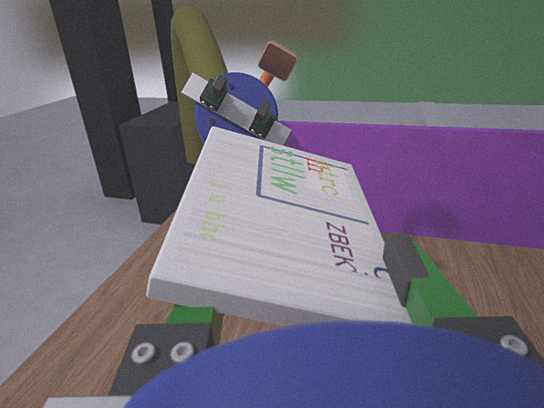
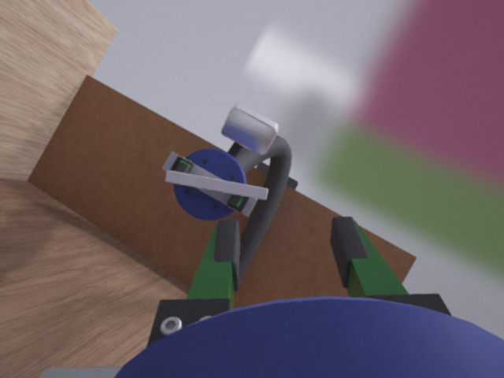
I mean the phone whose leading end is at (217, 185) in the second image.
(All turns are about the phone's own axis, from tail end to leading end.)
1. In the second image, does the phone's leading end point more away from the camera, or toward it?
toward
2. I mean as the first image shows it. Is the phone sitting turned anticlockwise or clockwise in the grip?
clockwise
